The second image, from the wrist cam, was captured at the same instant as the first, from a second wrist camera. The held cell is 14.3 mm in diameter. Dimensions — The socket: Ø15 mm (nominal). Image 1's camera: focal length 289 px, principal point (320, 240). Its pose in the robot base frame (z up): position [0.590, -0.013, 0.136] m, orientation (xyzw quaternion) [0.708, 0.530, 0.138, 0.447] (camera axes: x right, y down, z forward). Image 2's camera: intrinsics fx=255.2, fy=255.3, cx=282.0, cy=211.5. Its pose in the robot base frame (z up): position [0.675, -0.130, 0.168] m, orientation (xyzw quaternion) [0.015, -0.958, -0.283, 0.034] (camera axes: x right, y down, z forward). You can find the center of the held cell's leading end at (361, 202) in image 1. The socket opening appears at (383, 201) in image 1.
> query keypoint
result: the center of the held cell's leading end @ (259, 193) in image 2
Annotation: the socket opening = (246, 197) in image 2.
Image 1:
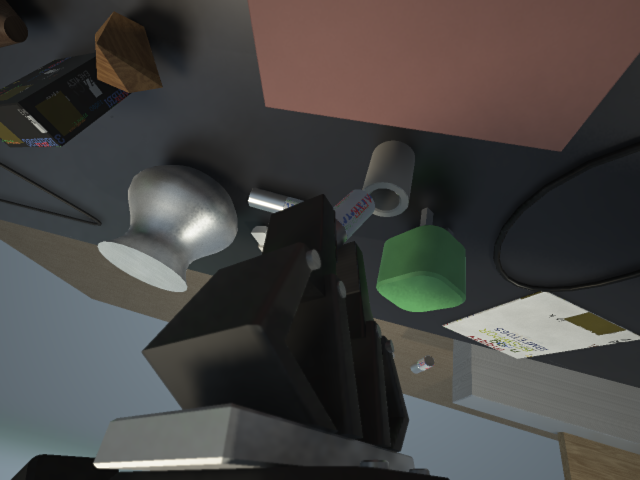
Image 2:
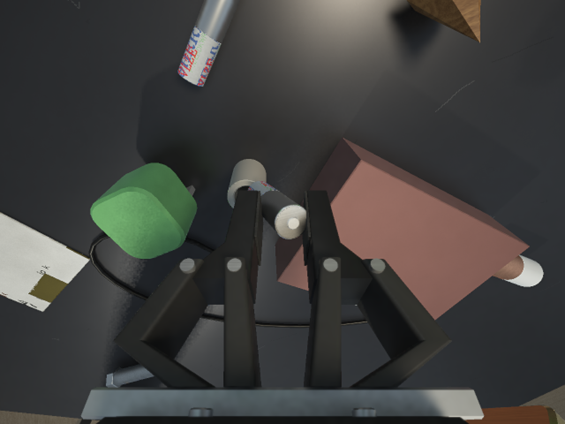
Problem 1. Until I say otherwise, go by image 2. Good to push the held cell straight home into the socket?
Not yet. Tilt the held cell's rear end 14 degrees left and 17 degrees to the far side, pivoting on its tip. Move the held cell 7 mm left and 8 mm to the far side. Then slide it straight in.
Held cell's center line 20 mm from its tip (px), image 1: (338, 225)
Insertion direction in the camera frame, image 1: [0.28, -0.78, 0.56]
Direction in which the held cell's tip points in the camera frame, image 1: [0.59, -0.56, 0.58]
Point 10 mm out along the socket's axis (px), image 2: (245, 206)
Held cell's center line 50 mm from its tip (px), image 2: (292, 222)
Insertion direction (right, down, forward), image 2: [-0.06, -0.54, 0.84]
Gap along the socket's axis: 8 mm
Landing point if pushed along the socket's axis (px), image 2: (259, 187)
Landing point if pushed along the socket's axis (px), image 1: (364, 191)
